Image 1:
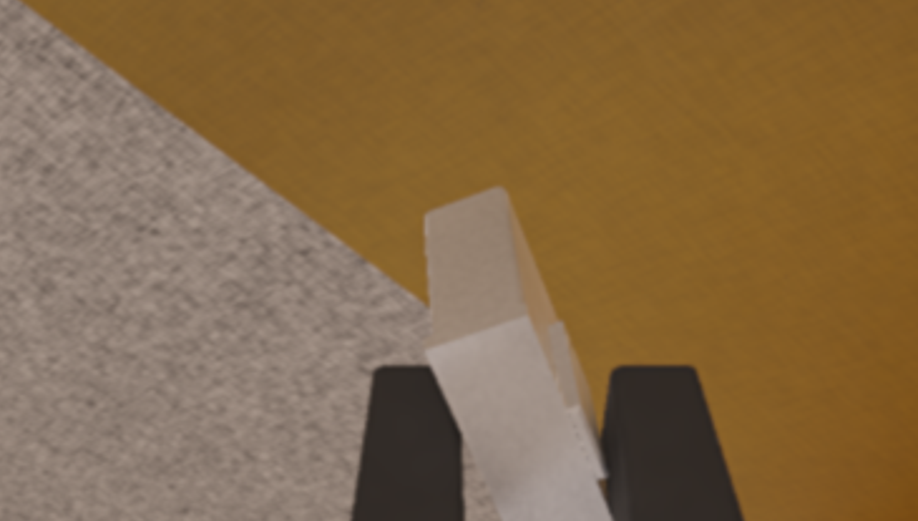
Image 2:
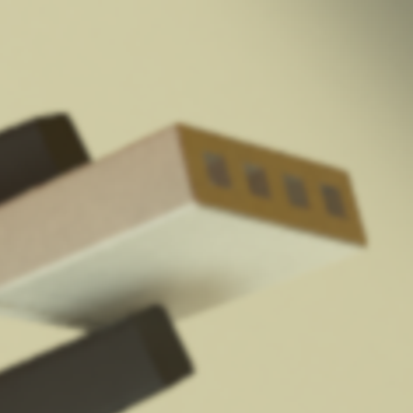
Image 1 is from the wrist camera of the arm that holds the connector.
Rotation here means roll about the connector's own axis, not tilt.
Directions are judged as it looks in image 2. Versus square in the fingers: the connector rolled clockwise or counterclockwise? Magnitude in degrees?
Clockwise, 22°
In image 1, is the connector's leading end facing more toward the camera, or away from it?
Away
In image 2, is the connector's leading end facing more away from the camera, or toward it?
Toward
